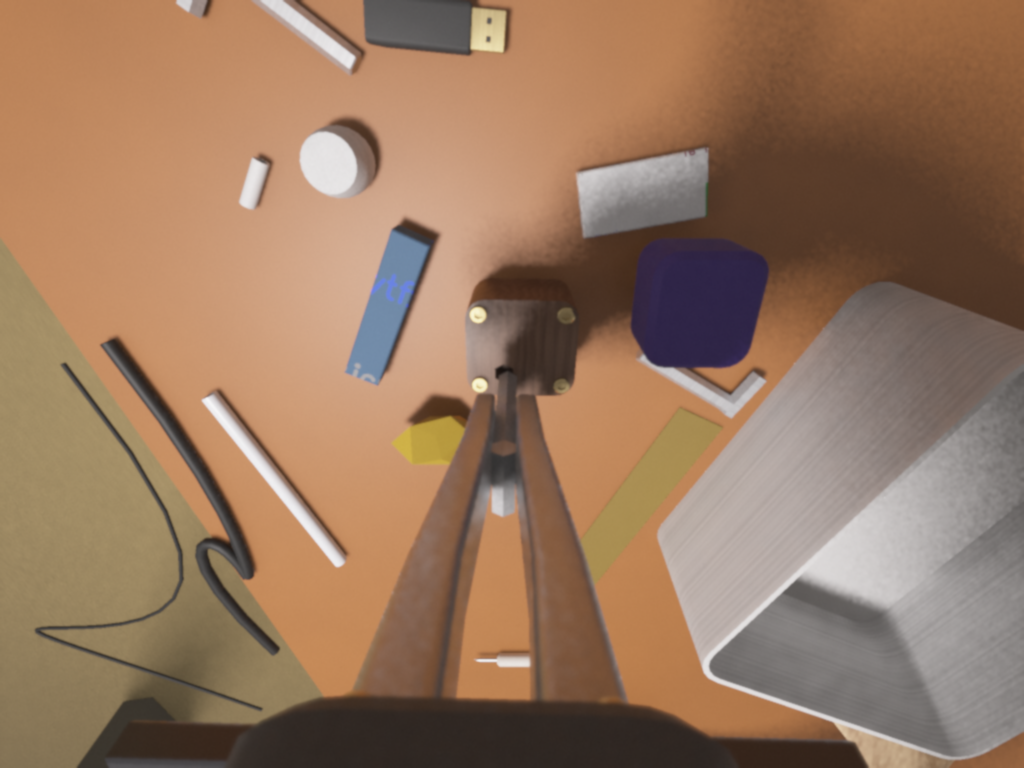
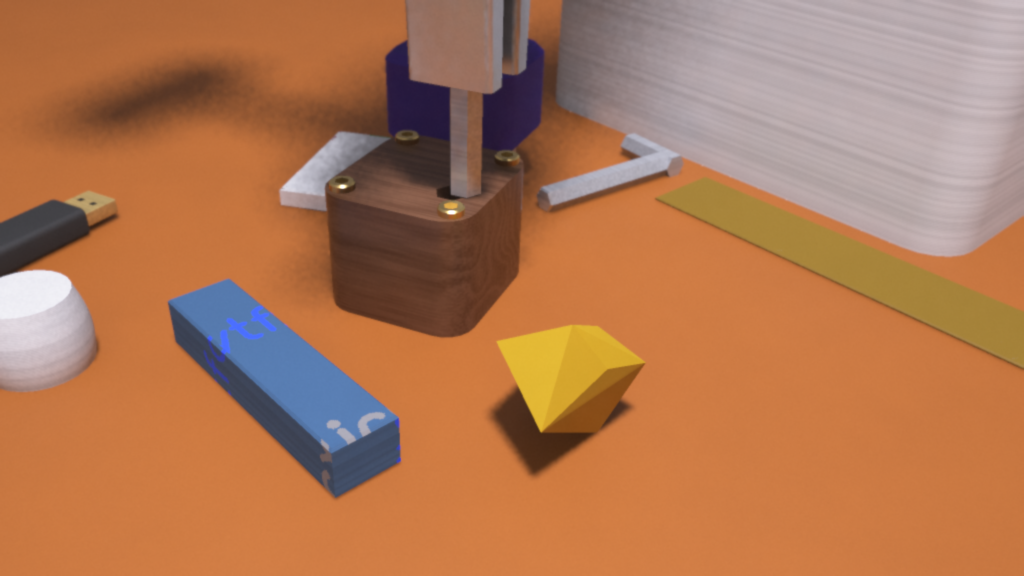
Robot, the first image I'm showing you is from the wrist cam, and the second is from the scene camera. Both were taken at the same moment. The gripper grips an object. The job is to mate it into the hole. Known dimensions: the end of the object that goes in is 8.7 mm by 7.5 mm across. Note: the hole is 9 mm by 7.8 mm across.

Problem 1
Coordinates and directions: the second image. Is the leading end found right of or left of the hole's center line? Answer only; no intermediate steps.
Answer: right
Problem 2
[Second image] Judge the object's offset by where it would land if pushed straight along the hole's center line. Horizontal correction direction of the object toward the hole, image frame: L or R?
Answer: L
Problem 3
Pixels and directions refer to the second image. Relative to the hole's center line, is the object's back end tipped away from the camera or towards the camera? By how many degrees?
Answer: 0.0°
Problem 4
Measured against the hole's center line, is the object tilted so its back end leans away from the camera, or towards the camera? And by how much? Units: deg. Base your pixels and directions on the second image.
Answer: 0.0°
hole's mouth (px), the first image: [504, 373]
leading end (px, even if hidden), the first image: [507, 380]
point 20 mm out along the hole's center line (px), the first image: [502, 396]
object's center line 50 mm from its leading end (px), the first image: [504, 447]
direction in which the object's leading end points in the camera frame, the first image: [0.02, -0.46, 0.89]
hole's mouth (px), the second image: [451, 192]
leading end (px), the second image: [465, 192]
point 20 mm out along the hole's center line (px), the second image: [451, 118]
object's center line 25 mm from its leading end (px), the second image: [466, 97]
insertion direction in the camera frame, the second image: [-0.04, 0.85, 0.53]
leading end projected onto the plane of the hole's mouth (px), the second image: [465, 192]
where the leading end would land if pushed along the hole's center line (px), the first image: [507, 379]
